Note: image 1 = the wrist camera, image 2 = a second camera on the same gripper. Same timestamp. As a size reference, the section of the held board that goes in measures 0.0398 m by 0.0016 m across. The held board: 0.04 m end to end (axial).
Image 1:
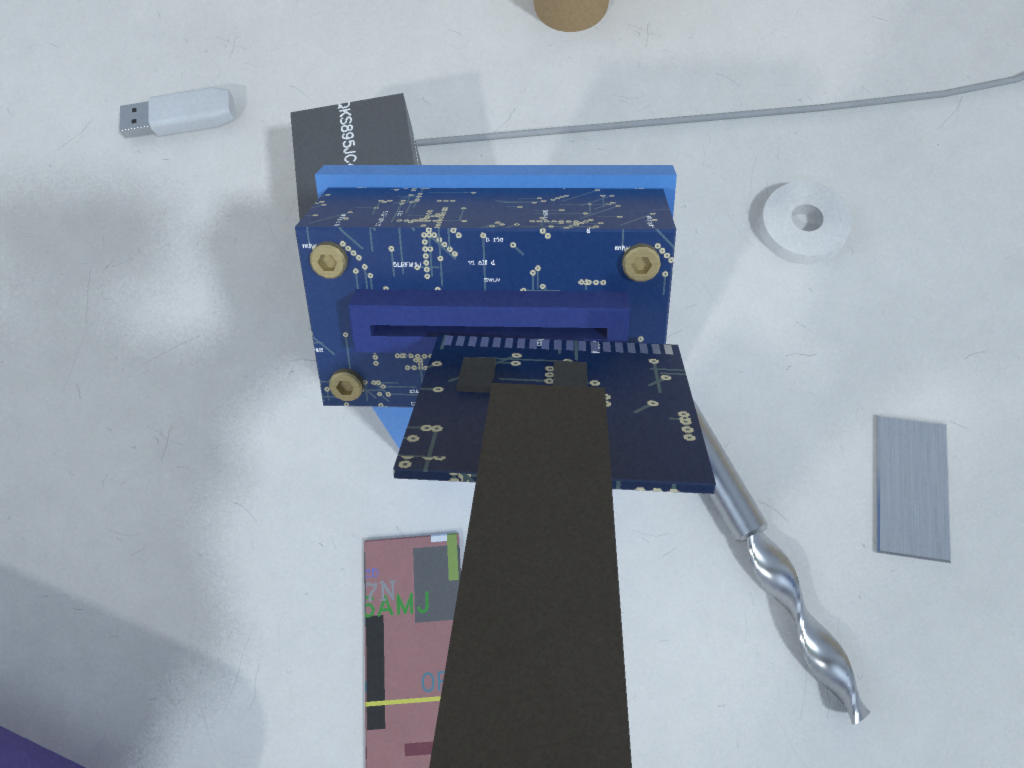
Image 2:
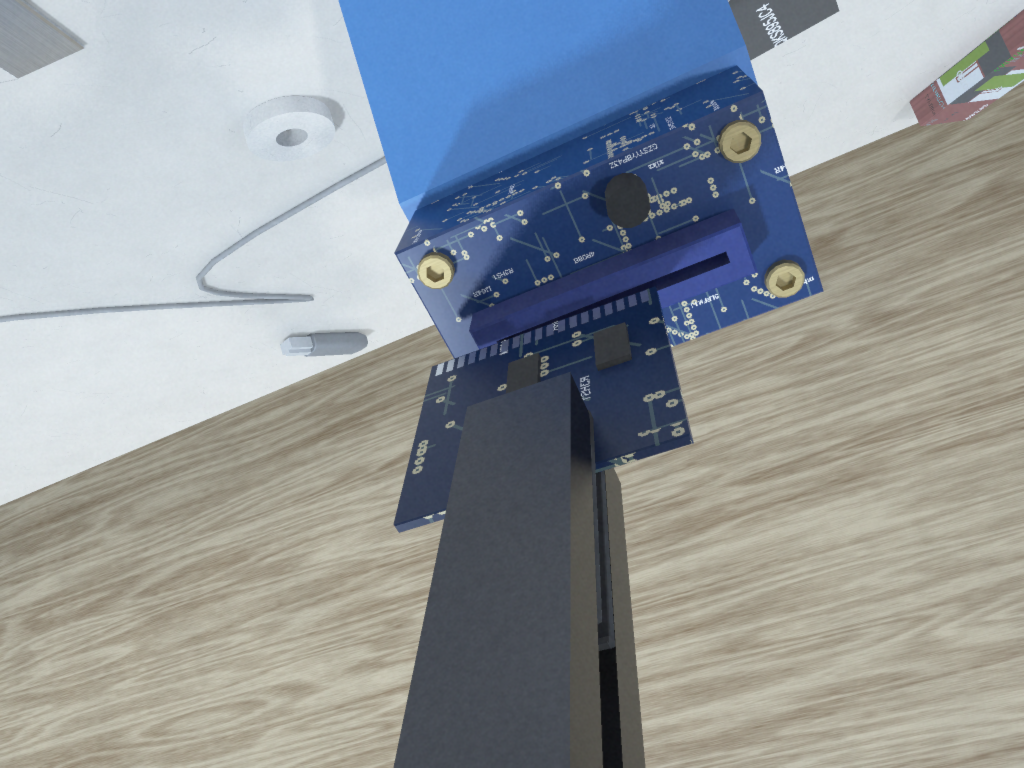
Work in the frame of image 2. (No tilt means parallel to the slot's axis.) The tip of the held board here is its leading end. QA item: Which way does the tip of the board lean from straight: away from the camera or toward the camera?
The tip leans 2° toward the camera.
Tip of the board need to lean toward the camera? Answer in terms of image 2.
No
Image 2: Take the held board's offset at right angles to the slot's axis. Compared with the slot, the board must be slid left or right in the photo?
Right
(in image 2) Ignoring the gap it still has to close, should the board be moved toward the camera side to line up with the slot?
Yes
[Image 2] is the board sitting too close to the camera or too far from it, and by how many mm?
too far from the camera, 3.7 mm
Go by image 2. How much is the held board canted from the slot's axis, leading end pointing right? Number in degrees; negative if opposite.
-1
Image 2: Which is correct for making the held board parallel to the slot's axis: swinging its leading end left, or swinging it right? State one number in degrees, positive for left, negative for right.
-1
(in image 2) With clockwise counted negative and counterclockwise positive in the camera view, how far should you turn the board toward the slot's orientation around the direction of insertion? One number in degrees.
+2°
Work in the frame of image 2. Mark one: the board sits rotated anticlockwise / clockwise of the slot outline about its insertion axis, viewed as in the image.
clockwise
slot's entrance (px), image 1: (487, 332)
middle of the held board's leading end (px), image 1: (557, 343)
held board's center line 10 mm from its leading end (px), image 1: (556, 371)
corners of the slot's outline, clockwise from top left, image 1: (369, 324), (607, 328), (607, 339), (371, 336)
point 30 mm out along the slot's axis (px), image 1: (468, 431)
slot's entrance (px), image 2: (608, 303)
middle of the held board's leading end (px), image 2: (541, 331)
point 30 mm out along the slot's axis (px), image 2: (618, 399)
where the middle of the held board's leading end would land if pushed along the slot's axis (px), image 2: (541, 325)
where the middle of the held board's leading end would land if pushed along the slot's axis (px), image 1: (557, 337)
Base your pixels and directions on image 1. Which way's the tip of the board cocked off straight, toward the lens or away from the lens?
Away
